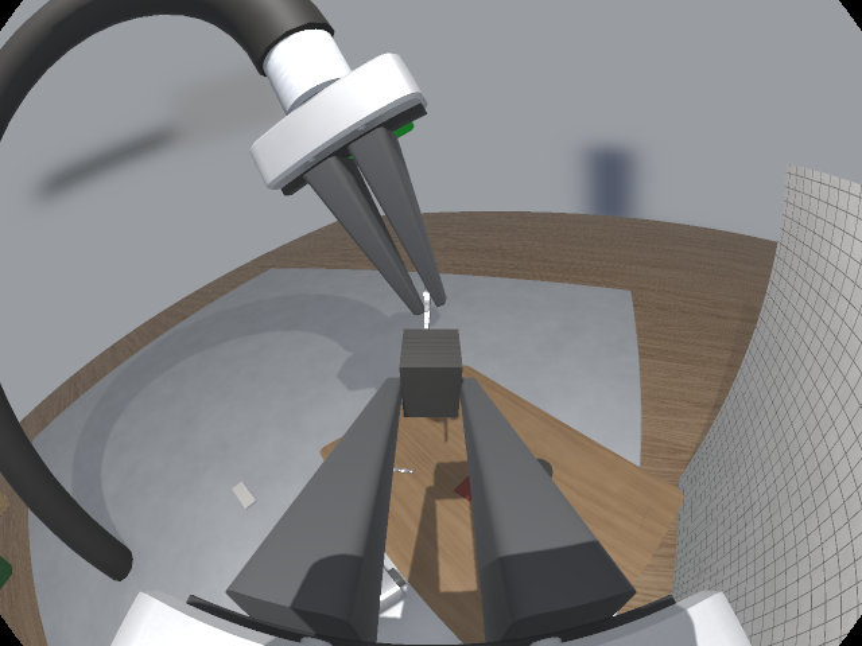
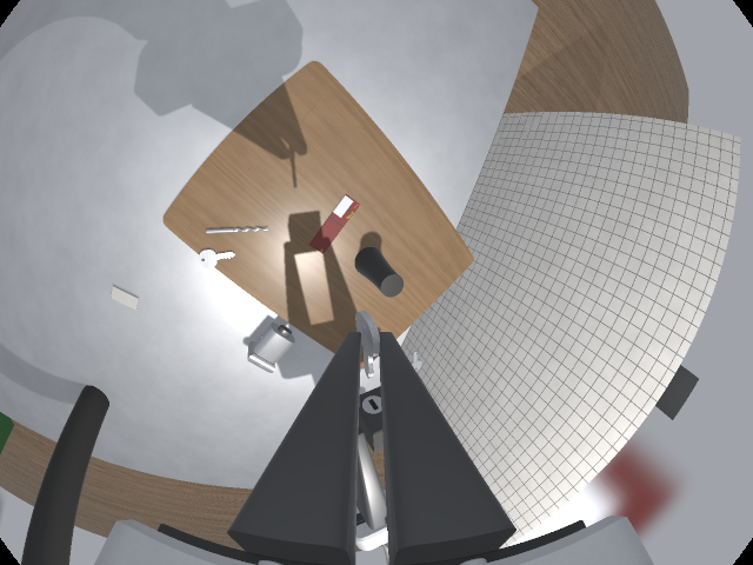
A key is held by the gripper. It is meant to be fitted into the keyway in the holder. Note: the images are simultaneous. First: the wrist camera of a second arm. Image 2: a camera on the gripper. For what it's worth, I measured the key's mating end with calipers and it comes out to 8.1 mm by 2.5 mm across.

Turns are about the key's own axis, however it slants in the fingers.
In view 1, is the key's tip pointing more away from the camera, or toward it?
Toward

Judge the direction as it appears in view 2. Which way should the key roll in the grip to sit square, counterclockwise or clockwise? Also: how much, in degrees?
Clockwise, 25°

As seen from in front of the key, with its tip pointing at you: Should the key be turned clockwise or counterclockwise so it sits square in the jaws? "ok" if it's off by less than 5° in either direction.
Counterclockwise
